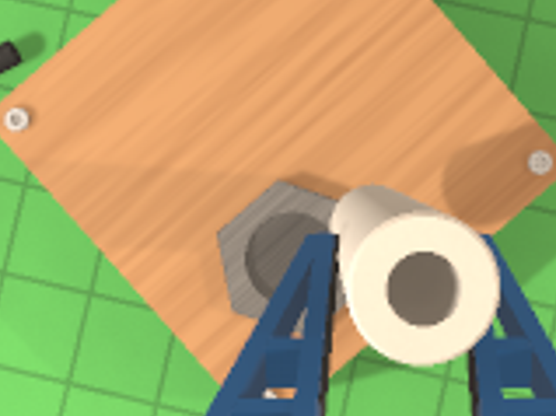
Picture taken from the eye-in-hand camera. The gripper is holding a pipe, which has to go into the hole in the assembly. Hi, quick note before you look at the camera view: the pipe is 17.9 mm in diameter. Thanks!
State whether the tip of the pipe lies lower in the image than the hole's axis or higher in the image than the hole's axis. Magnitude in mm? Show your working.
Leading end at (373, 226), hole at (292, 259)
Gap along the axis ≈ 12.3 mm
Pushed straight in, it lands at (372, 223)
Its miss has a component of 36.0 px up in the image
Scale that way ≈ 4.52 px/mm
Offset = 36.0 / 4.52 = 8.0 mm
=> higher, 8.0 mm

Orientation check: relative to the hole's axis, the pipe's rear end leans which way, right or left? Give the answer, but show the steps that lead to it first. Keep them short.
Leading end at (373, 226)
50 mm back along its center line: (389, 246)
If it were straight, that would be at (375, 247)
The difference has a component of 13.5 px right
At about 5.99 px/mm, that's 13.5 / 5.99 = 2.3 mm
Its rear end leans asin(2.3 / 50) = 3° that way, so its leading end points left
=> right

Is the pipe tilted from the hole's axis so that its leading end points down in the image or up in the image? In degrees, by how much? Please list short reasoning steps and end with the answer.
Leading end at (373, 226)
50 mm back along its center line: (389, 246)
If it were straight, that would be at (375, 247)
The difference has a component of 0.9 px up in the image
At about 5.97 px/mm, that's 0.9 / 5.97 = 0.2 mm
Its rear end leans asin(0.2 / 50) = 0° that way
=> 0 deg

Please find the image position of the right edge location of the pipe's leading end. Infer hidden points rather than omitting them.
(415, 226)

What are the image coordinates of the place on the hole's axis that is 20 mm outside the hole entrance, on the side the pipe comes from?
(286, 268)

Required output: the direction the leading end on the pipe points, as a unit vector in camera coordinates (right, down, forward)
[-0.08, -0.02, 1.00]

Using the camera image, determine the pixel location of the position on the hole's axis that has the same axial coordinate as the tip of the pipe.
(288, 264)
